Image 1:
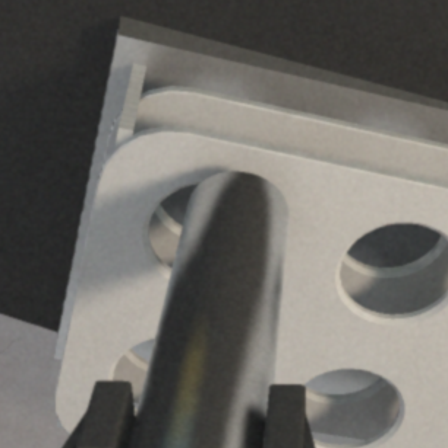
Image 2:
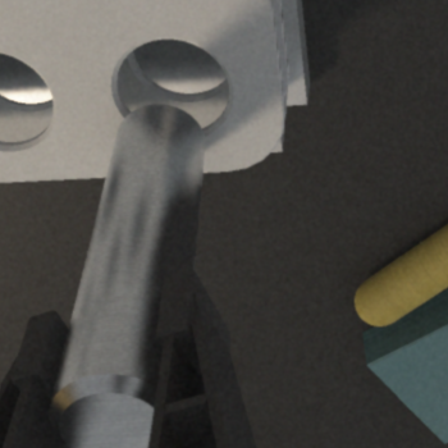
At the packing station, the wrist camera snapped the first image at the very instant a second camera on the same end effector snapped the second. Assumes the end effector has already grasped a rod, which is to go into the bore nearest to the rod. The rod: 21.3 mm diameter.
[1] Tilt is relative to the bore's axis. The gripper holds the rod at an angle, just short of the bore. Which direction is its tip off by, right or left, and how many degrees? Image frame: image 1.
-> Right, 4 degrees
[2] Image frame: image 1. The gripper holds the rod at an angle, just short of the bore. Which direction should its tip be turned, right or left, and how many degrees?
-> Left, 4 degrees
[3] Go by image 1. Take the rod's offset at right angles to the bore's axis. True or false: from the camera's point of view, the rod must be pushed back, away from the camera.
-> True
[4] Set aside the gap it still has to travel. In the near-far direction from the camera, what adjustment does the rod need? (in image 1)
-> Move it farther from the camera.
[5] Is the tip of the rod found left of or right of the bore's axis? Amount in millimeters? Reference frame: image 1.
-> Right, 5.8 mm
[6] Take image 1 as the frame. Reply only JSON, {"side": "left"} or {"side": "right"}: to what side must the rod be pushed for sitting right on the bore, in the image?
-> {"side": "left"}
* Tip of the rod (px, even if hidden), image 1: [239, 209]
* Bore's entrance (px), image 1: [210, 238]
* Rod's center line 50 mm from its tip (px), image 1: [212, 369]
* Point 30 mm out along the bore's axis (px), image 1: [204, 326]
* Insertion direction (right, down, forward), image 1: [-0.06, -0.52, 0.85]
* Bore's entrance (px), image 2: [172, 91]
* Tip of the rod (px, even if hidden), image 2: [161, 137]
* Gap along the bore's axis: 3.2 mm
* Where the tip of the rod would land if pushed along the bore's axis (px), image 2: [163, 130]
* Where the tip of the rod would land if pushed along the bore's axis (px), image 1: [239, 201]
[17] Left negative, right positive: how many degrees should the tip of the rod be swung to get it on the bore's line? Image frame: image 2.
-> 4°
